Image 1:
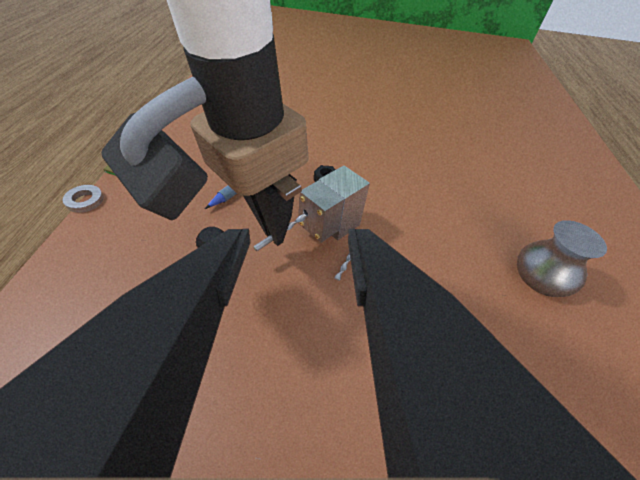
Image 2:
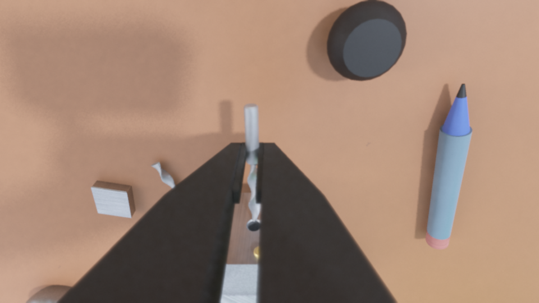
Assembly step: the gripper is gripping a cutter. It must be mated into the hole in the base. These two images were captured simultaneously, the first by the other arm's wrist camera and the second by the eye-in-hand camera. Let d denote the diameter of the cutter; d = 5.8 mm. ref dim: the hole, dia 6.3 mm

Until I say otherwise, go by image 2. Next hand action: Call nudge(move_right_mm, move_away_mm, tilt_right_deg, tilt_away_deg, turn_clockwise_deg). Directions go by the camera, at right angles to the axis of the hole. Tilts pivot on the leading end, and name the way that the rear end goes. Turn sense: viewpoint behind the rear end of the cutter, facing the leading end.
nudge(-0.8, -4.2, -4, -6, 0)

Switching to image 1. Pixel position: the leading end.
[304, 216]

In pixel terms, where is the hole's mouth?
[305, 212]

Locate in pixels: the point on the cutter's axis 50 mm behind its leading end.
[262, 244]

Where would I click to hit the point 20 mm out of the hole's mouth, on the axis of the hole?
[289, 222]

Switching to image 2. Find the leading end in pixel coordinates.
[254, 217]

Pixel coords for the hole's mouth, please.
[254, 225]

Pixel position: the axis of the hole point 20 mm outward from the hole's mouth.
[250, 195]

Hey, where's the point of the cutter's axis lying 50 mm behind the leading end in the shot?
[251, 124]

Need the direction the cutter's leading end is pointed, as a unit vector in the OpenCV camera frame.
[0.00, 0.88, 0.48]

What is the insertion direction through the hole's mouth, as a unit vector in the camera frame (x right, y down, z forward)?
[0.05, 0.81, 0.58]

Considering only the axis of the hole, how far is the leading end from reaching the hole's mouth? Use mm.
0.5 mm

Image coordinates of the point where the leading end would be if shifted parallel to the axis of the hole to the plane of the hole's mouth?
[254, 218]

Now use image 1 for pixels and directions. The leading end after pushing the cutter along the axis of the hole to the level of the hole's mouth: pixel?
[305, 216]
